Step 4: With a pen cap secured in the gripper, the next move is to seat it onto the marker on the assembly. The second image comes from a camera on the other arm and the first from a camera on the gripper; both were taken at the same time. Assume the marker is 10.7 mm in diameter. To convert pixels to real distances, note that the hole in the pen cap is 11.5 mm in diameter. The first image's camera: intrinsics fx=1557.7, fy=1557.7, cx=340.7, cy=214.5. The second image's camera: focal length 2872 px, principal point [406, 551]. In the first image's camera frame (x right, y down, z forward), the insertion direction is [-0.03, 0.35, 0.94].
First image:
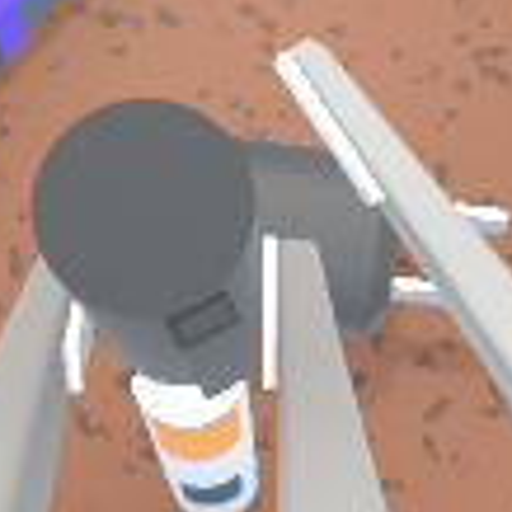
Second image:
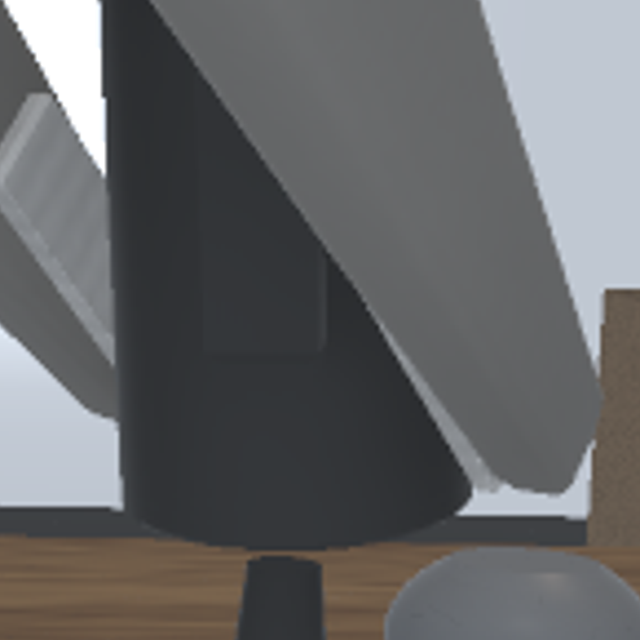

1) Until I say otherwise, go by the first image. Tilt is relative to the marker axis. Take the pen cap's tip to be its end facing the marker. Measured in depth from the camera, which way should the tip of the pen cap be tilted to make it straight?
Toward the camera

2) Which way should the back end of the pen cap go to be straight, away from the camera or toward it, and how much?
Away from the camera, 8 degrees.

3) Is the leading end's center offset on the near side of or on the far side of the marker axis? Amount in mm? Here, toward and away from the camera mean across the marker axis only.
1.8 mm to the near side

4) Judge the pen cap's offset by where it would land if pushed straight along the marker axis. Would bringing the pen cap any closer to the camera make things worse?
Yes

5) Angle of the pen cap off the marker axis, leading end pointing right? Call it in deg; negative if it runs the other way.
+2

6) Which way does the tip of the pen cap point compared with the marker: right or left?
Right

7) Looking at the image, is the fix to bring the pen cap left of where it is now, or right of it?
The fix is to bring it left.
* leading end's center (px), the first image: [184, 305]
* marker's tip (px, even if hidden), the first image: [170, 300]
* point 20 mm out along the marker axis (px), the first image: [152, 228]
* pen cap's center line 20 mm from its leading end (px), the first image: [167, 265]
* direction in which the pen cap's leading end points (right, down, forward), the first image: [-0.03, 0.22, 0.98]
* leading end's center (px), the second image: [297, 498]
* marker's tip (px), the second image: [284, 563]
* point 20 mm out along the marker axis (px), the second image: [308, 87]
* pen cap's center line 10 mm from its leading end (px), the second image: [291, 262]
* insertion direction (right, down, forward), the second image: [-0.06, 0.98, 0.20]
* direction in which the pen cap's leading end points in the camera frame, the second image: [0.01, 0.95, 0.31]
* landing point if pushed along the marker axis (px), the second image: [293, 574]
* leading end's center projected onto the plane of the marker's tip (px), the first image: [186, 315]

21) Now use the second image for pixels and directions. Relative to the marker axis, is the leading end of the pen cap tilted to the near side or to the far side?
far side

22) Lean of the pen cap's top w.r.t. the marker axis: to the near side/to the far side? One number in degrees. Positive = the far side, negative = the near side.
-7
